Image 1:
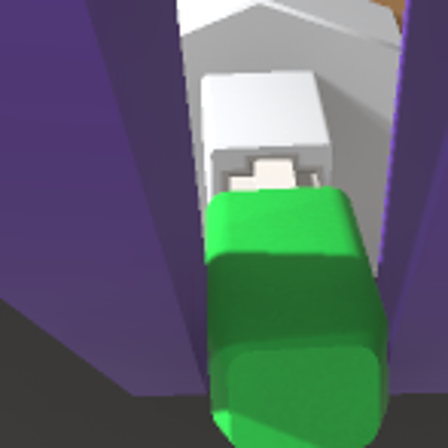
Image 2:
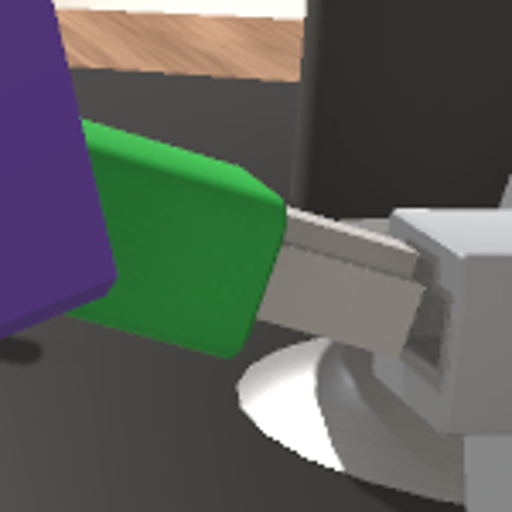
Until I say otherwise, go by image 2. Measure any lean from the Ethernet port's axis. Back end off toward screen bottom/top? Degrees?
Toward screen top, 15°
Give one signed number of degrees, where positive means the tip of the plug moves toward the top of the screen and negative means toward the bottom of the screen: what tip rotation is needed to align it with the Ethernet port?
15
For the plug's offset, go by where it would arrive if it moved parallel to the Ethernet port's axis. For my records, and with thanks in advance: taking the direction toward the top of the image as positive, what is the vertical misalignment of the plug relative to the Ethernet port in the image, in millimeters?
+1.2 mm
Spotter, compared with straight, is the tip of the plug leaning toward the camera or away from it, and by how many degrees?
Away from the camera, 2°
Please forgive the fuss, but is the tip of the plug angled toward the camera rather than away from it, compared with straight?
No
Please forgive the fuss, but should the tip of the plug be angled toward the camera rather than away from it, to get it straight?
Yes
